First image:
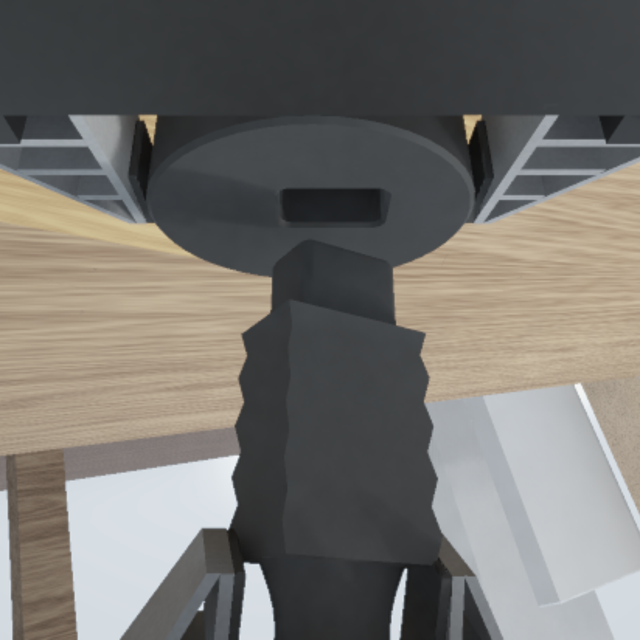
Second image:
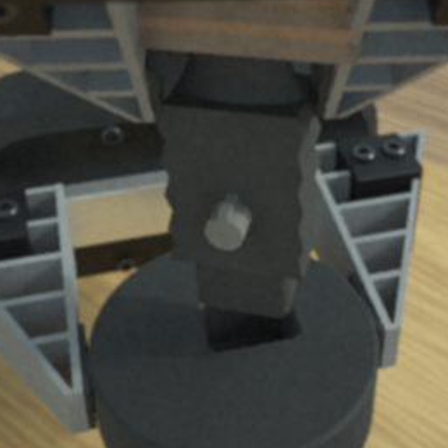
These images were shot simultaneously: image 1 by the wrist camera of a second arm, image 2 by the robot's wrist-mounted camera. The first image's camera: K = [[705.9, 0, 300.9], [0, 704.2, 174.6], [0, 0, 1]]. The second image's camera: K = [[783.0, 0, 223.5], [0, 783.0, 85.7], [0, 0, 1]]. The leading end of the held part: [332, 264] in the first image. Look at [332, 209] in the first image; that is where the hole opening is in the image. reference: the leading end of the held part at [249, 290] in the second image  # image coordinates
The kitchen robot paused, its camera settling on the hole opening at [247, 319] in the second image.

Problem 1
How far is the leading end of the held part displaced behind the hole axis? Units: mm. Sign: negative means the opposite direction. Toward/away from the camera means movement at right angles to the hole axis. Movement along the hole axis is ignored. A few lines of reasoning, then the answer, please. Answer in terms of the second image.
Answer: The second image: tip at [249, 290], hole at [247, 319]
The first image: tip at [332, 264], hole at [332, 209]
Let g be the gap along the axis, d the offset away from the second image's camera, and s the offset to the right in the second image
s ≈ 0.4 mm
In the second image it looks 5.3 mm out along the axis: 0.69 g + 0.72 d = 5.3
In the first image it looks 9.3 mm out along the axis: 0.87 g - 0.46 d + 0.14 s = 9.3
Solving: g = 9.6 mm, d = -1.9 mm
Final answer: -1.9
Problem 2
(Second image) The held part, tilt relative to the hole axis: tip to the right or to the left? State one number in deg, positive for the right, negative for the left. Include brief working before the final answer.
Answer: Tip at [249, 290]
50 mm back along its center line: [238, 60]
If it were straight, that would be at [247, 63]
The difference has a component of 8.3 px to the left
At about 6.13 px/mm, that's 8.3 / 6.13 = 1.4 mm
Its back end leans asin(1.4 / 50) = 2° that way, so its tip points to the right
Final answer: 2
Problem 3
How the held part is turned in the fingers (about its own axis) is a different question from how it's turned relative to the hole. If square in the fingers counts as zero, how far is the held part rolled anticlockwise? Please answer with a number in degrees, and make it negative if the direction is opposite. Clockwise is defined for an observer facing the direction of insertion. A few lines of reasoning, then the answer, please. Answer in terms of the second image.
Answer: Across its tip, its midline runs from [207, 283] to [292, 297]
Square in the fingers, that would run from [206, 292] to [292, 288]
So it's rolled about 17° clockwise
Final answer: -17
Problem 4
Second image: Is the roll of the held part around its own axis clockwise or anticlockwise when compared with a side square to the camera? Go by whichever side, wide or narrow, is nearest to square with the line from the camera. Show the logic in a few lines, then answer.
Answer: Across its tip, its midline runs from [207, 283] to [292, 297]
Square to the camera, that would run from [206, 292] to [292, 288]
So it's rolled about 16° clockwise
Final answer: clockwise
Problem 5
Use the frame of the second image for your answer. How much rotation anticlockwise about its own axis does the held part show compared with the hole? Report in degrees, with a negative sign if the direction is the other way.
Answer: -29
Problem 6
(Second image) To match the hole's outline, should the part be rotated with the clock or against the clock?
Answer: against
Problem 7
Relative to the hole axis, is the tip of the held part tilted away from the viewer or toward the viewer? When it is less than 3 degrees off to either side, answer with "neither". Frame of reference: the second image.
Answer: neither
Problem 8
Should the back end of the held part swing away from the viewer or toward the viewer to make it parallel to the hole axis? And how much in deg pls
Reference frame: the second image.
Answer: toward, 1 degree
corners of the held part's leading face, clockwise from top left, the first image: [272, 265], [305, 237], [393, 262], [355, 287]
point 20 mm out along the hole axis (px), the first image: [334, 319]
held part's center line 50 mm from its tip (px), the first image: [334, 612]
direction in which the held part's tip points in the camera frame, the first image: [0.02, -0.83, 0.55]
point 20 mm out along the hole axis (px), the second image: [246, 243]
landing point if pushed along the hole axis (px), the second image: [249, 325]
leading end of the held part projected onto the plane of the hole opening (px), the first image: [331, 214]
